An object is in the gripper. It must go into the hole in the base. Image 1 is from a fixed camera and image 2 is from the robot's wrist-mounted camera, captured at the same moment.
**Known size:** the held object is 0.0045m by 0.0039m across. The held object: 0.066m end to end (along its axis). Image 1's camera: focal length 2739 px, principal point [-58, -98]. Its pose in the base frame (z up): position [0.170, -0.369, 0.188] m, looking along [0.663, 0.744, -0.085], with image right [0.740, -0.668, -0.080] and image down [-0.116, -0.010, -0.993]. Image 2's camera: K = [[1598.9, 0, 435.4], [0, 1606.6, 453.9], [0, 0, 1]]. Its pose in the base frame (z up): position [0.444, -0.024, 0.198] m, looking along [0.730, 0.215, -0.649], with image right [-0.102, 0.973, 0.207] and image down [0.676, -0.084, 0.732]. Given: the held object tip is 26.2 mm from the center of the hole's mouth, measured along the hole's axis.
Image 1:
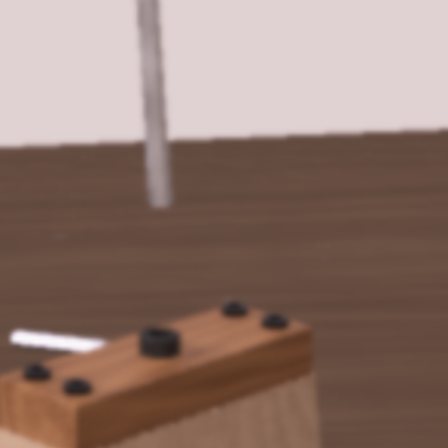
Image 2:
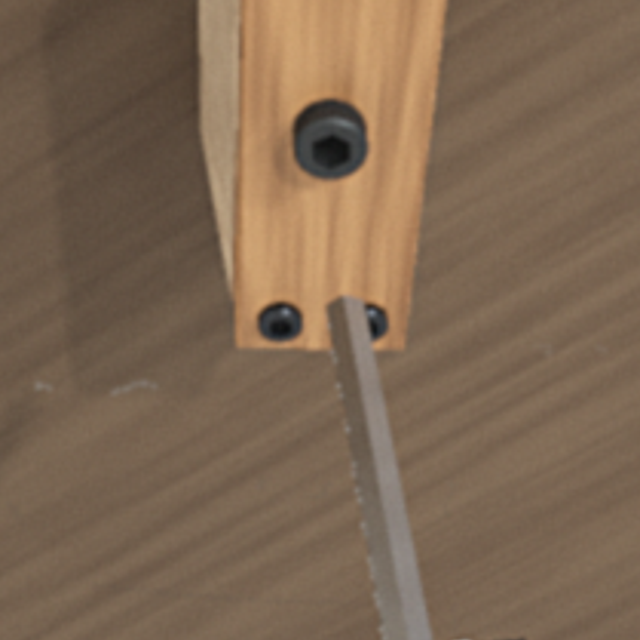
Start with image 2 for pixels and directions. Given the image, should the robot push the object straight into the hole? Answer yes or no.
No. Swing the object's back end 4° to the left, pivoting on its tip. Turn it 9° clockwise, as seen from its back end. Then slide it straight in.
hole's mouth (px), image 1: [160, 333]
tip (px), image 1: [160, 205]
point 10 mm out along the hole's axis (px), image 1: [160, 284]
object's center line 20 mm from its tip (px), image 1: [154, 107]
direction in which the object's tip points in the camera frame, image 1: [0.07, 0.99, 0.15]
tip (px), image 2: [344, 309]
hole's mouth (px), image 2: [331, 152]
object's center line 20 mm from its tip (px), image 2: [371, 448]
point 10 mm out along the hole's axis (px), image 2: [336, 208]
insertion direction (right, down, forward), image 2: [-0.10, -0.74, 0.67]
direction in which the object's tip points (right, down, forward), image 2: [-0.16, -0.71, 0.69]
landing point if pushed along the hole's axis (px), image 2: [331, 151]
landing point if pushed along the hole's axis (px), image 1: [159, 333]
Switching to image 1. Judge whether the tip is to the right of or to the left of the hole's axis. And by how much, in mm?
0.0 mm
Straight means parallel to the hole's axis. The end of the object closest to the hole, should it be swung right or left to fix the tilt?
It should be swung left.
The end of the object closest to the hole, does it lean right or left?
It leans right.
